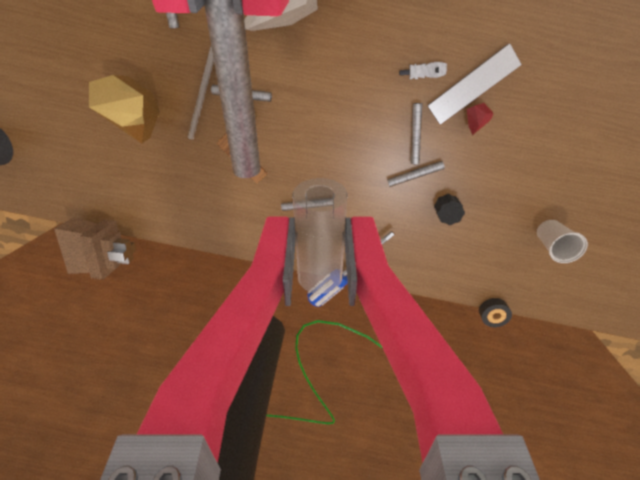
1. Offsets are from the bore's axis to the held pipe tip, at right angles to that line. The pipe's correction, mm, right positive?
23.9 mm
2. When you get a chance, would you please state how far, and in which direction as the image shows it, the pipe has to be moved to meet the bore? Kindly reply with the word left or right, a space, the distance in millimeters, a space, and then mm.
right 23.9 mm
